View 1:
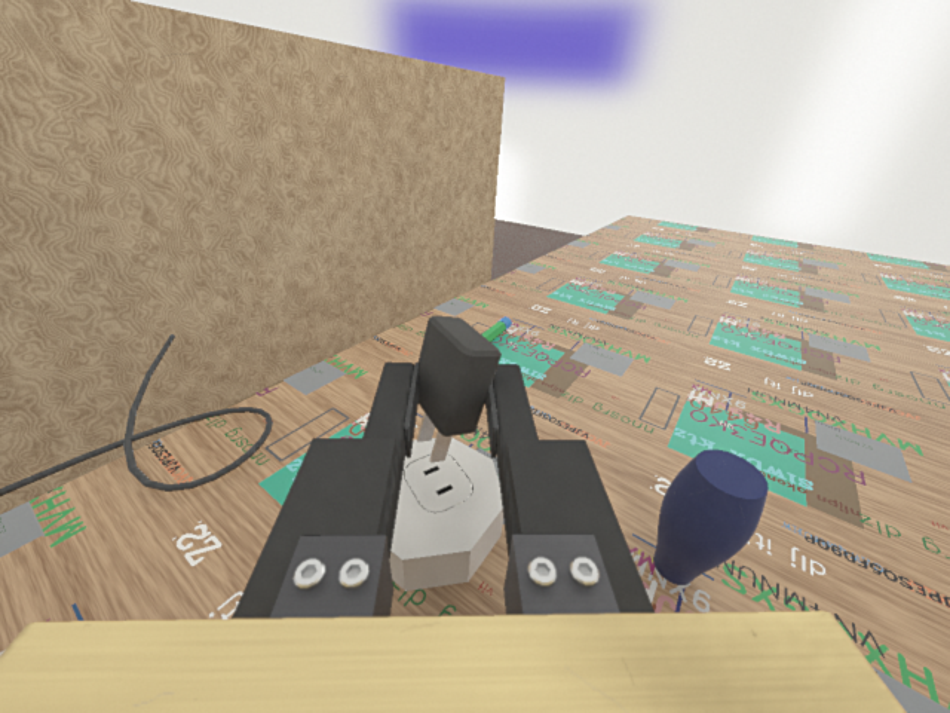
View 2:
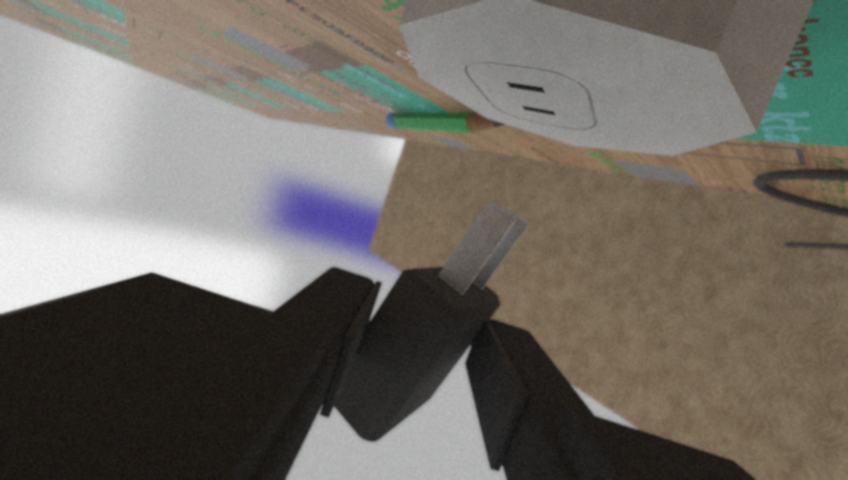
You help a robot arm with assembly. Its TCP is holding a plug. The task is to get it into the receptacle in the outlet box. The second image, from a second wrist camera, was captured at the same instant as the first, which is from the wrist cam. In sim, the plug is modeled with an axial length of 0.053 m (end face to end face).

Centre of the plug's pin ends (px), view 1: (430,450)
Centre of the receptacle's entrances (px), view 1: (437,480)
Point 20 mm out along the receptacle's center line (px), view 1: (437,448)
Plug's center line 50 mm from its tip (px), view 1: (462,339)
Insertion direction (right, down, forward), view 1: [-0.04, 0.84, 0.55]
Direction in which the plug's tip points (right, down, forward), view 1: [-0.27, 0.87, 0.41]
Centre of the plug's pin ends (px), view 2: (510,213)
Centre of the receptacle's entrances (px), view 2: (532,99)
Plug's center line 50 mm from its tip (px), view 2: (387,387)
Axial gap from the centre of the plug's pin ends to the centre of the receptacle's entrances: 24.6 mm
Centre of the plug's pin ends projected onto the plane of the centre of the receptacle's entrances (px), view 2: (553,96)
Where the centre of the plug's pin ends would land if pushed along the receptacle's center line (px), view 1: (431,490)
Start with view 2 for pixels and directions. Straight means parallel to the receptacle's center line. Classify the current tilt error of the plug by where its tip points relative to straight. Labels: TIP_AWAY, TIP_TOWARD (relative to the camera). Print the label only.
TIP_TOWARD
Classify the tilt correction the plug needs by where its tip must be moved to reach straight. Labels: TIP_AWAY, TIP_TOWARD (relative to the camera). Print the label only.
TIP_AWAY
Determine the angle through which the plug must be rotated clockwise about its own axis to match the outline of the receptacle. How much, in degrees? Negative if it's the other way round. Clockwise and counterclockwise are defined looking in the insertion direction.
-2
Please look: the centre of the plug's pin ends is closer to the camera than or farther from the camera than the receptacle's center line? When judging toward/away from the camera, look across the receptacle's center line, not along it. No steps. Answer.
Closer
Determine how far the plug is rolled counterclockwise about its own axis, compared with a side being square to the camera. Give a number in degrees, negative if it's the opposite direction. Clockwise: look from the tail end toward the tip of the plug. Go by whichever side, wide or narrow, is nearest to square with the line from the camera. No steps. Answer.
14
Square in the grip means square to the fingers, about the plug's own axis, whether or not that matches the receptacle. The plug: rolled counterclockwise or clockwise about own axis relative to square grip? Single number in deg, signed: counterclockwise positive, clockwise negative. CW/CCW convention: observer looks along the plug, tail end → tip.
29
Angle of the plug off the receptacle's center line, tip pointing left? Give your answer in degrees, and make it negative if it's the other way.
-15
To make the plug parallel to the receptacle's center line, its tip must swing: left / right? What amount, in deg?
Left, 15°
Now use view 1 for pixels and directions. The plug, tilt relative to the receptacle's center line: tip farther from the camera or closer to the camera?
Closer
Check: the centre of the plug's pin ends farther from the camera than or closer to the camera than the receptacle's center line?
Closer
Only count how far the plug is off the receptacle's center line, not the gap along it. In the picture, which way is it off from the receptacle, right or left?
left
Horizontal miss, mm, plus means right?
-3.1 mm
